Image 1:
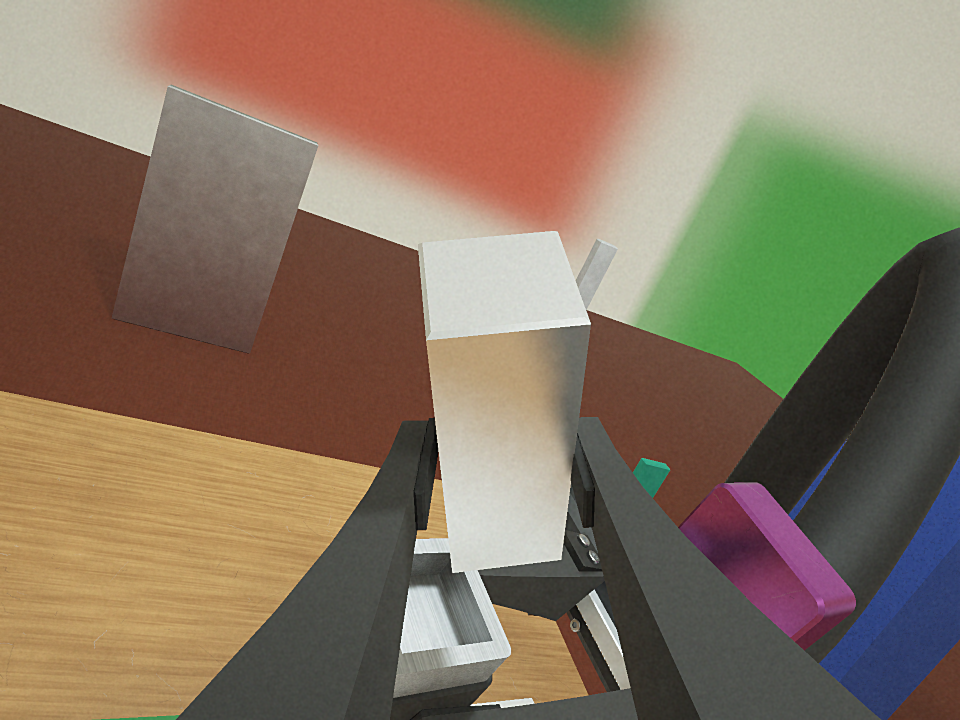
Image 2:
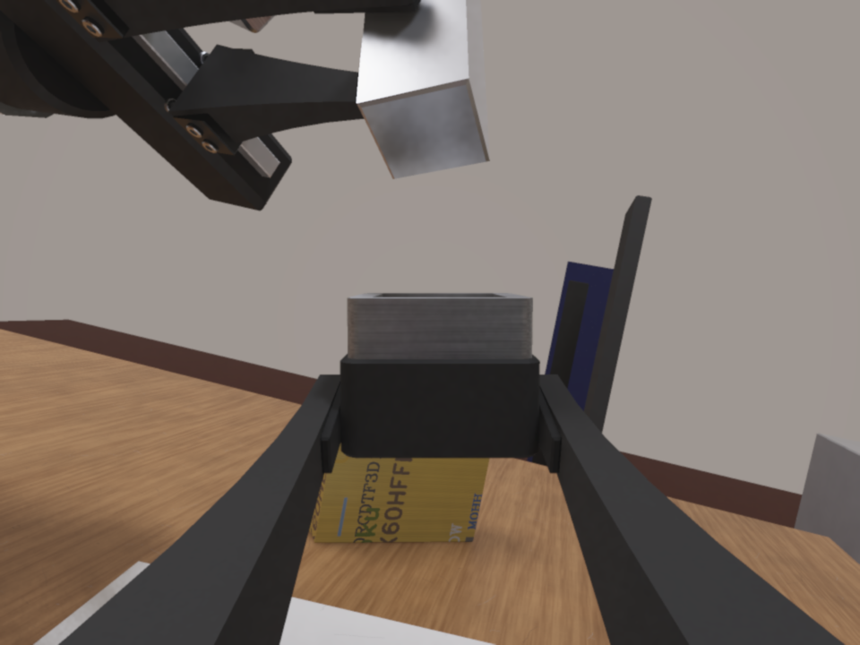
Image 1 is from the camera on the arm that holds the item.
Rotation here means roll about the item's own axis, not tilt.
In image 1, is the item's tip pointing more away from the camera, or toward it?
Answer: away
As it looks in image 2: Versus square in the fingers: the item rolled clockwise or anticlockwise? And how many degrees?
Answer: clockwise, 6°
